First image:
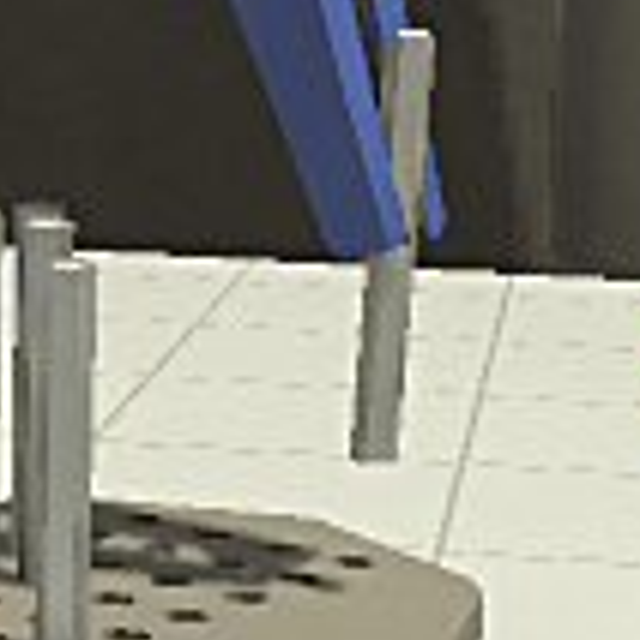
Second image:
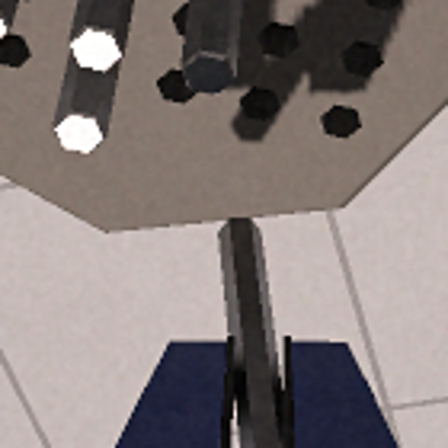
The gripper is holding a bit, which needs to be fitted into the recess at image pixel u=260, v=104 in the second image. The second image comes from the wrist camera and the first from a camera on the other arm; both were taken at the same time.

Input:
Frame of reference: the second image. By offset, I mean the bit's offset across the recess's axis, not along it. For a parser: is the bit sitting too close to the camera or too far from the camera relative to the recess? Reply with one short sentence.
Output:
It is too far from the camera.
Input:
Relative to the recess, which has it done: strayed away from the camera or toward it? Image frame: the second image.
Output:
away
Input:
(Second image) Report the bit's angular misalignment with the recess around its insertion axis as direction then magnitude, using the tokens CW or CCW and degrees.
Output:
CCW 13
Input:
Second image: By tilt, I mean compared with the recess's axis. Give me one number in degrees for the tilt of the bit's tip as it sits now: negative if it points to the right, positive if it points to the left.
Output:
+7°
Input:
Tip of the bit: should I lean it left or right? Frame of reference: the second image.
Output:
Right.
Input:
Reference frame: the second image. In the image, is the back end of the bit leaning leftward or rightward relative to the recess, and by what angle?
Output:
Rightward, 7°
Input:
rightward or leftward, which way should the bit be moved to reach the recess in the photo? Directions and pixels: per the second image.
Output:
rightward
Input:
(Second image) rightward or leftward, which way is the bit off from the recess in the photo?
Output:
leftward
